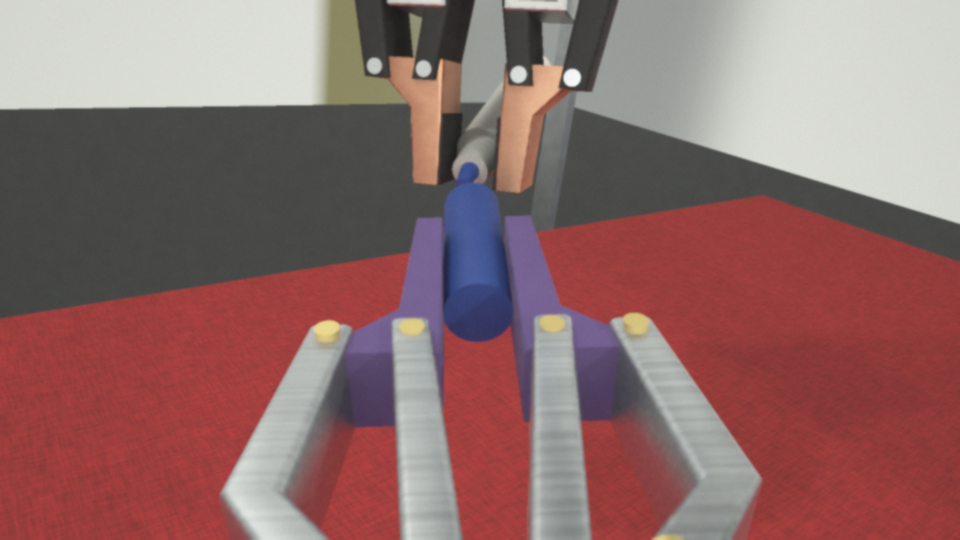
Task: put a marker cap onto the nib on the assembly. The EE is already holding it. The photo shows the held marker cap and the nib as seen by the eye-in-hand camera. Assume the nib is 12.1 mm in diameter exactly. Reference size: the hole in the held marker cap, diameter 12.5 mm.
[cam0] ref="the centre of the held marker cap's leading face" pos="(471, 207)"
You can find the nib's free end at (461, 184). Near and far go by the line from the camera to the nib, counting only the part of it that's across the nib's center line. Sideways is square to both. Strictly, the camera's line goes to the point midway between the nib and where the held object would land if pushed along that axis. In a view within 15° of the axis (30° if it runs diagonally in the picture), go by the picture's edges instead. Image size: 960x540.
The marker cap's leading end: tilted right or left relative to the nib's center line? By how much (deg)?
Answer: 13.5 degrees left

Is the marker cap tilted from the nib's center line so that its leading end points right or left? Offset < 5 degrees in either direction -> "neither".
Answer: Left

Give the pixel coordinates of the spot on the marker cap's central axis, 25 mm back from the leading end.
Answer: (474, 251)

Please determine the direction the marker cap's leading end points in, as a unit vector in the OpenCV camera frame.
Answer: [-0.03, -0.51, 0.86]

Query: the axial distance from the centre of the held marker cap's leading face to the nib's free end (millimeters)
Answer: 11.7

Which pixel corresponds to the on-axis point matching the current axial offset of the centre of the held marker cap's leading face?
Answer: (451, 201)

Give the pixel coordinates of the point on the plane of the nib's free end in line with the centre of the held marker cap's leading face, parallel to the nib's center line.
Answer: (481, 190)
